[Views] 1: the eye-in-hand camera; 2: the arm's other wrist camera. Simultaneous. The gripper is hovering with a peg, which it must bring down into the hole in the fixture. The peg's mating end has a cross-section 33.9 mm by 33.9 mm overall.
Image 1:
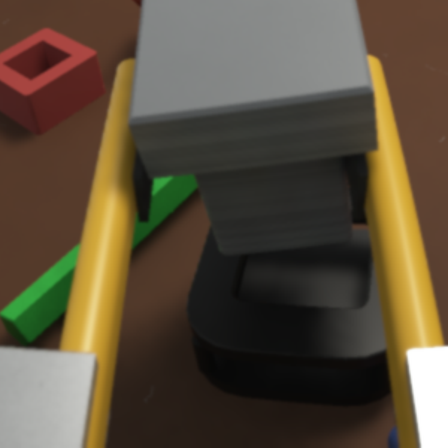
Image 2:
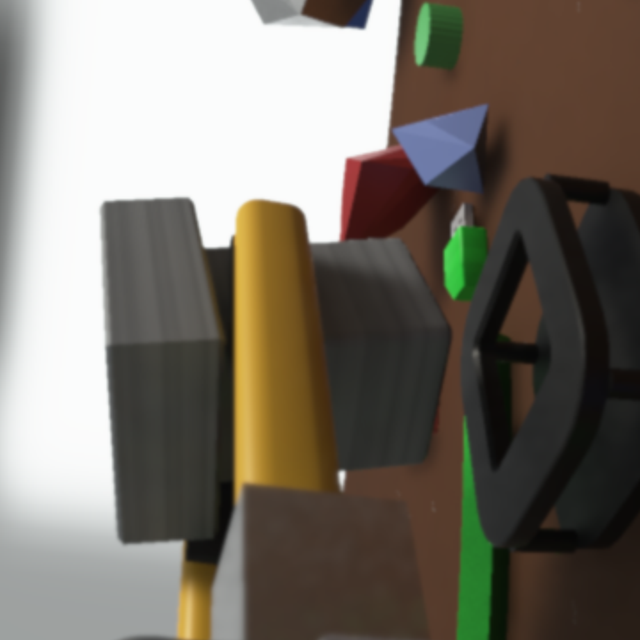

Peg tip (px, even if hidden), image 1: (283, 198)
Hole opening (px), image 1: (306, 254)
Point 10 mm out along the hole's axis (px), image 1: (305, 229)
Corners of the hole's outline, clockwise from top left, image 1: (256, 207), (374, 213), (364, 306), (232, 297)
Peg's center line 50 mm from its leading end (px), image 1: (254, 62)
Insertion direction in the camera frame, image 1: [0.12, 0.86, 0.50]
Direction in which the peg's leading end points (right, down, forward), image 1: [0.19, 0.75, 0.63]
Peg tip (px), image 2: (415, 349)
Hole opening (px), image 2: (507, 351)
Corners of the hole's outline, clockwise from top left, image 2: (517, 228), (551, 359), (493, 473), (472, 345)
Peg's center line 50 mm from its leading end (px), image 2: (165, 365)
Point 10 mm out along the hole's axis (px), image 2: (459, 347)
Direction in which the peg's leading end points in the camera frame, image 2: [0.99, -0.05, 0.10]
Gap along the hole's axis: 16.9 mm
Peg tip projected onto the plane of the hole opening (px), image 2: (495, 356)
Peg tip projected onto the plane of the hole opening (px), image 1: (287, 241)
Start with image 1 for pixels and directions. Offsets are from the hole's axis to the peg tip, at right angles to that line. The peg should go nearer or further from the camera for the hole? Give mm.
Nearer, 5.4 mm.
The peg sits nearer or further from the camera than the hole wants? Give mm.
Further, 5.4 mm.
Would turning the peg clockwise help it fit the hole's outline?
Yes.
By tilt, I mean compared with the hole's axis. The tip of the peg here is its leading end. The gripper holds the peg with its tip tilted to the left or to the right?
The tip is tilted to the right.
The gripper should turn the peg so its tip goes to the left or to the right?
So the tip goes to the left.
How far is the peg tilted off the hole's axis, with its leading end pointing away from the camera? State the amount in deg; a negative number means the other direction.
+10
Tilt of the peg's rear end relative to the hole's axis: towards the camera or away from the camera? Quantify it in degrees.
Towards, 10 degrees
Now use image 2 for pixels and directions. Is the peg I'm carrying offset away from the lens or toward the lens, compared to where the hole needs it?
It's offset away from the lens.
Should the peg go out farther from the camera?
No
